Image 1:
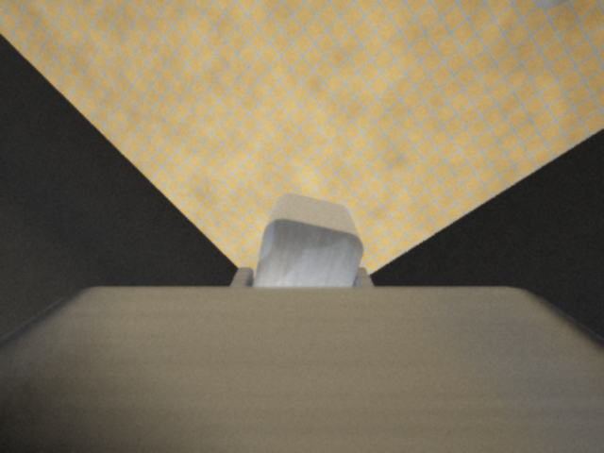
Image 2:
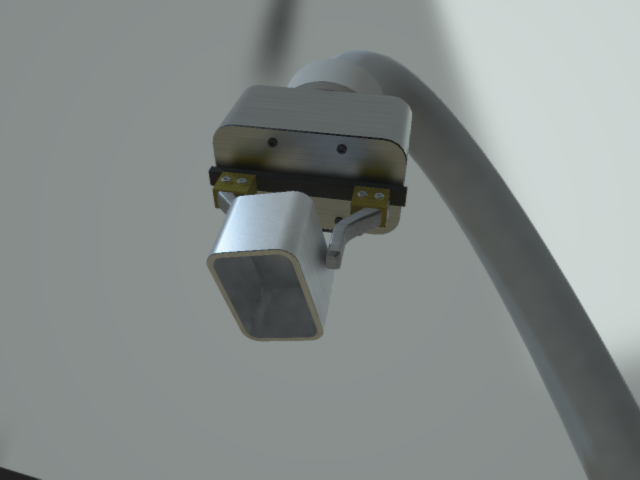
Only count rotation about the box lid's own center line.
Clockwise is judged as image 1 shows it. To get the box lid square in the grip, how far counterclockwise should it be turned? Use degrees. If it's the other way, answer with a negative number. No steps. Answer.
+13
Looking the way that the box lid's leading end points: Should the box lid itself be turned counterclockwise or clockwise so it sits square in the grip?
Counterclockwise
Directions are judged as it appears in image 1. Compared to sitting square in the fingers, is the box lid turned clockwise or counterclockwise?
Clockwise
